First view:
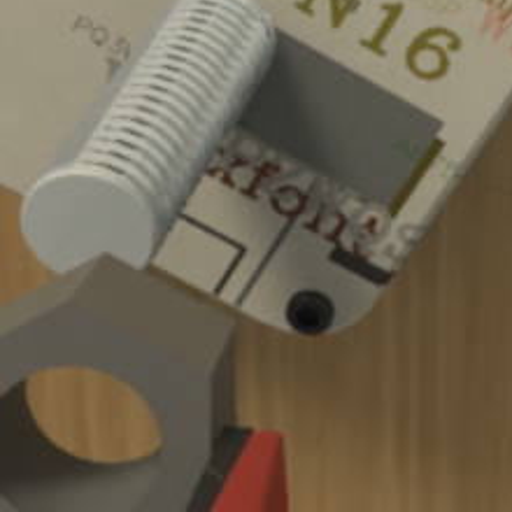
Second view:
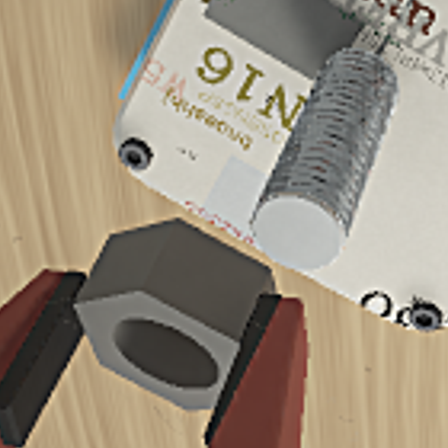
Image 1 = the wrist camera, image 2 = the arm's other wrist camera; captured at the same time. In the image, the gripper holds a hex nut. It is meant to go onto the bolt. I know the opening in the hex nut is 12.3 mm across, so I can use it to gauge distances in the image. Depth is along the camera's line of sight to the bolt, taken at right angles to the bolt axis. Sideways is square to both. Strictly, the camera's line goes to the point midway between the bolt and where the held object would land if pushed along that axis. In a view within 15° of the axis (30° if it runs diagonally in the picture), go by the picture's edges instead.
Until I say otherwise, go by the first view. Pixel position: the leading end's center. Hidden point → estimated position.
(109, 388)
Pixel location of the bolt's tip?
(87, 230)
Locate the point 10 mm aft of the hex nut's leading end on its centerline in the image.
(73, 446)
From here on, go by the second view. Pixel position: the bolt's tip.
(296, 234)
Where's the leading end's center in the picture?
(199, 281)
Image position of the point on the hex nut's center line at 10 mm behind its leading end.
(166, 353)
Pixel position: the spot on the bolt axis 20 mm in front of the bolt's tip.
(252, 341)
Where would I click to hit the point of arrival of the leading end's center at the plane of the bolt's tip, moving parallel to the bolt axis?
(238, 202)
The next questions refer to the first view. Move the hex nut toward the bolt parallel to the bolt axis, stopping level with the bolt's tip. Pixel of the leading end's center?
(174, 273)
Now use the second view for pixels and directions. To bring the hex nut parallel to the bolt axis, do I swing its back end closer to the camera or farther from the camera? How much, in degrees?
closer, 16 deg
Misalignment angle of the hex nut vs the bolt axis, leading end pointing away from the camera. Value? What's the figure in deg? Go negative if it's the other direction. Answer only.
-16
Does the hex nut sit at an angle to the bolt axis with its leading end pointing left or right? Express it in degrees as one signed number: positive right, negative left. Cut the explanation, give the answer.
0
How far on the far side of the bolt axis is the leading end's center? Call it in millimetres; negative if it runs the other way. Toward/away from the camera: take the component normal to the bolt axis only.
-0.5
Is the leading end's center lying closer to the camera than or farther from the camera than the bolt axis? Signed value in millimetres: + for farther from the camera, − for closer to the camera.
-0.5
